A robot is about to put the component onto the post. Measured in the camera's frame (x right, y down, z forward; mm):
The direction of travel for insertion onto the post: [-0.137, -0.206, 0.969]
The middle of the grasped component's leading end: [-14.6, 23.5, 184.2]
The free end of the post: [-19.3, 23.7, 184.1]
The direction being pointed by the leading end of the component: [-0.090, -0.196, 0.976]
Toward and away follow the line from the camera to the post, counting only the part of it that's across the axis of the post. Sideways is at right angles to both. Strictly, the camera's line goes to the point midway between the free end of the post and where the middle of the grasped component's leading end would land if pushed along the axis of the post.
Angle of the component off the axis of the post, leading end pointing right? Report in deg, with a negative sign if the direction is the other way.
3

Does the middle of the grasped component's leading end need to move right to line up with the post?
No

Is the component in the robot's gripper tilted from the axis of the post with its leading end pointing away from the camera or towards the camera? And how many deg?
1° away
